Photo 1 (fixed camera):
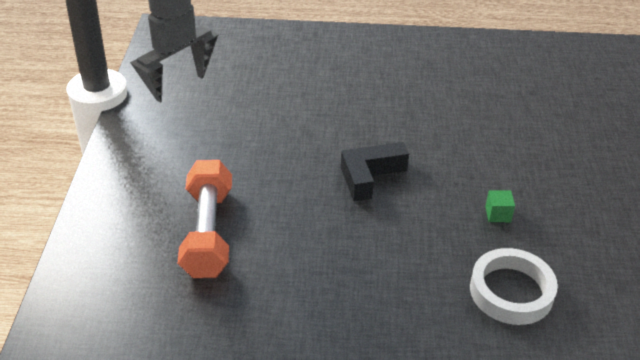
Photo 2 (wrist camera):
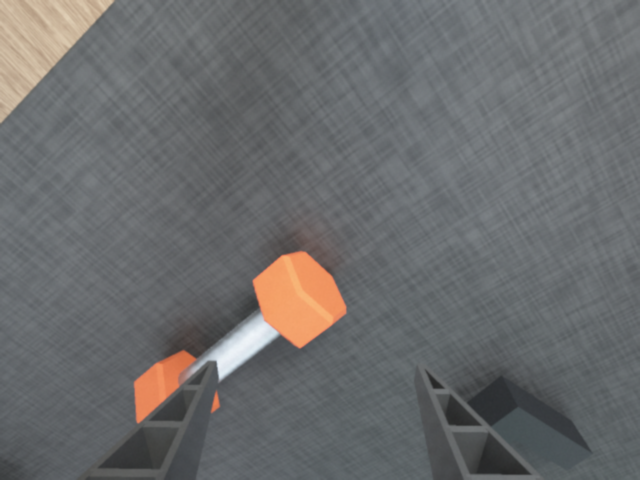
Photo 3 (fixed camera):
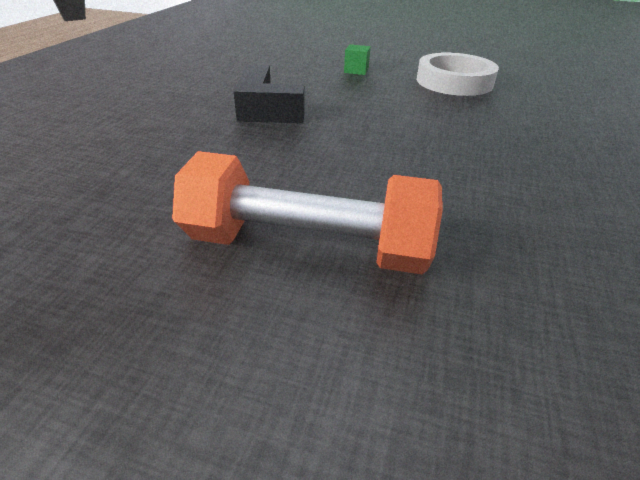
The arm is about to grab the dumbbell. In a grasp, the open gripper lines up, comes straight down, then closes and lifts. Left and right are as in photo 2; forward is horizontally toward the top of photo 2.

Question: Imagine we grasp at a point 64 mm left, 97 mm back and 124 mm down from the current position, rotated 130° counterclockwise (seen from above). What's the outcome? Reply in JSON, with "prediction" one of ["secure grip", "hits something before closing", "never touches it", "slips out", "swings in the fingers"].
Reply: {"prediction": "secure grip"}
